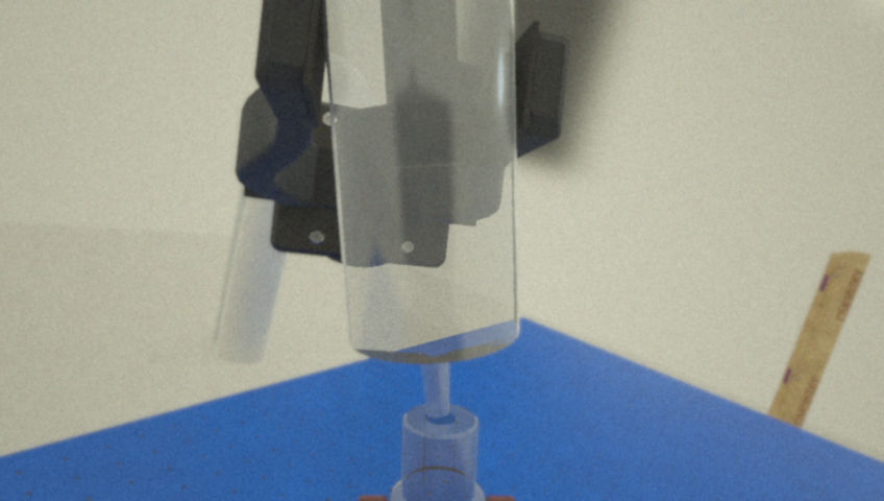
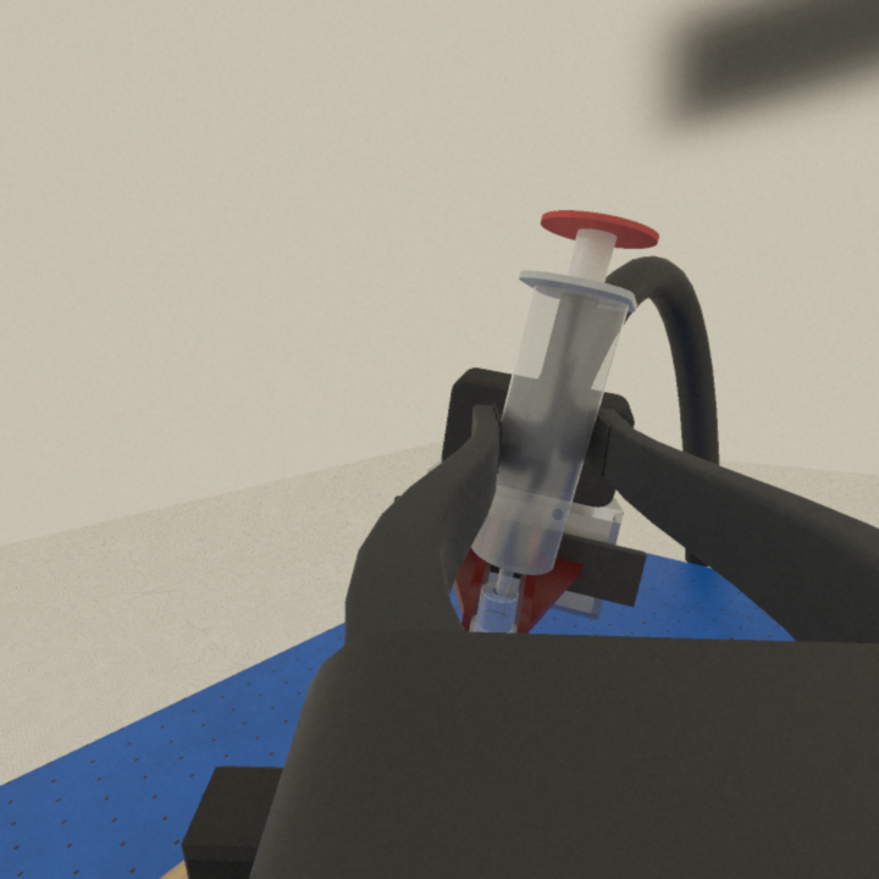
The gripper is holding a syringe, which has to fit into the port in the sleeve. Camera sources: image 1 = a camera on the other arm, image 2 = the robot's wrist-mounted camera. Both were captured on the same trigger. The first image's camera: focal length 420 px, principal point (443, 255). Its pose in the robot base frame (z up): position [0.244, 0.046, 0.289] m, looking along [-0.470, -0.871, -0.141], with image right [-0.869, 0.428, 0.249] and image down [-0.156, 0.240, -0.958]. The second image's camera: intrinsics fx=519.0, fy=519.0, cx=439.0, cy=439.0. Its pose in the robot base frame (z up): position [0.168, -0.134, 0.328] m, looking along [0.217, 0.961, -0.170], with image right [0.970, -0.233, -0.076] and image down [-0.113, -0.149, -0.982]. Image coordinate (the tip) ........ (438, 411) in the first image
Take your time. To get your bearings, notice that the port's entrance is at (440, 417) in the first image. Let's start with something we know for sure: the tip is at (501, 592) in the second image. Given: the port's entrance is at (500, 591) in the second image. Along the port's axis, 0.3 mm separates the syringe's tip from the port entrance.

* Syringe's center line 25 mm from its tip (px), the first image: (429, 241)
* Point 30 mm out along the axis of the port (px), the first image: (448, 206)
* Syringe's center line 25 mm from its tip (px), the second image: (522, 511)
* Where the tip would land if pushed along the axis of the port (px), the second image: (501, 593)
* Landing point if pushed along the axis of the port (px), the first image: (437, 414)
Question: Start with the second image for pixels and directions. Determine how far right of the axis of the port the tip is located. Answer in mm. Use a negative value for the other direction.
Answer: 0.4
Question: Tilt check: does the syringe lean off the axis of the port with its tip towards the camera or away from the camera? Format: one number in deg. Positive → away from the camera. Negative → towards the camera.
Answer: -4
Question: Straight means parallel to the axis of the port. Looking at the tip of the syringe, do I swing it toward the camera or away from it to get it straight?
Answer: Away
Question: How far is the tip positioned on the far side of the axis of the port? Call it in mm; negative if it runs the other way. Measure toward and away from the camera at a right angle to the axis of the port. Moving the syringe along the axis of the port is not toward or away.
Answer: -1.0
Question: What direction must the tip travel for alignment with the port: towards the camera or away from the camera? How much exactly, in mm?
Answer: 1.0 mm away
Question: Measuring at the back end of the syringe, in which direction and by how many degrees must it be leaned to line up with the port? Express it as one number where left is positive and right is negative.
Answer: +5°
